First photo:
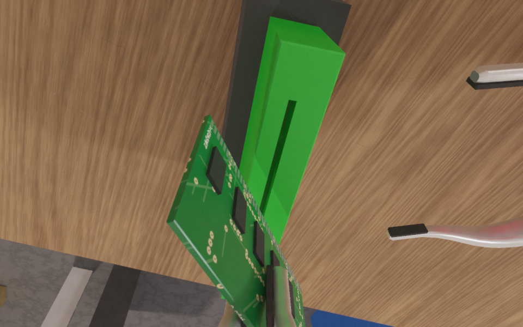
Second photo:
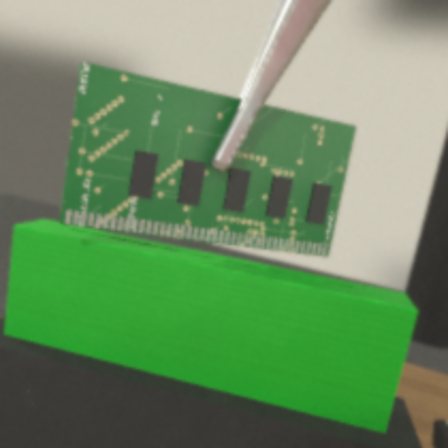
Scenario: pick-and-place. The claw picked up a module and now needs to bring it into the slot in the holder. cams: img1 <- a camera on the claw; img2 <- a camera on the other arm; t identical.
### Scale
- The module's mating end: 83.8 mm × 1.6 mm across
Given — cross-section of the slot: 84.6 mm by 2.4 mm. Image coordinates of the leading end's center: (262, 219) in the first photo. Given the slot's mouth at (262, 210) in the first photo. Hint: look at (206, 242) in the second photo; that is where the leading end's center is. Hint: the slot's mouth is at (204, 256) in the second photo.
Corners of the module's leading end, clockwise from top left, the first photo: (207, 122), (213, 120), (299, 285), (295, 286)
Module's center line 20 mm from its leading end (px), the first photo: (262, 267)
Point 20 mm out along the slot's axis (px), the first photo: (265, 255)
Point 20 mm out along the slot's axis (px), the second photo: (215, 188)
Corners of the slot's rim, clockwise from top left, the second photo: (73, 230), (76, 229), (348, 285), (349, 287)
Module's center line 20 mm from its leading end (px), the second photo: (218, 172)
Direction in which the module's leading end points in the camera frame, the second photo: [-0.17, 0.97, 0.15]
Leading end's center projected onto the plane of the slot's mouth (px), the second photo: (204, 256)
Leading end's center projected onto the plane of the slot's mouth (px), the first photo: (261, 210)
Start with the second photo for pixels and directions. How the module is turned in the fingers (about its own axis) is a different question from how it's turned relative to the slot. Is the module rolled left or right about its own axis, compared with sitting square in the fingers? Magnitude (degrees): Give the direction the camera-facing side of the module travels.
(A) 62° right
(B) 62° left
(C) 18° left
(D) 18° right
D
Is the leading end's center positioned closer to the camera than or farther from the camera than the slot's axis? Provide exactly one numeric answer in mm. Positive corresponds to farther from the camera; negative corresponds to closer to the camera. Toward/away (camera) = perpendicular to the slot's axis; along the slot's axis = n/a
0.1
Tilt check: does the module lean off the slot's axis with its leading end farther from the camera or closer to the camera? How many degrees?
3° closer
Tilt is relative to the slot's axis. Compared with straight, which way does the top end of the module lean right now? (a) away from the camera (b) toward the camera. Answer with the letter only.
a
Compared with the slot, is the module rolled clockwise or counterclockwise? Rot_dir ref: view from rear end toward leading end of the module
Counterclockwise
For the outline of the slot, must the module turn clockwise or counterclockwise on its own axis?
Clockwise
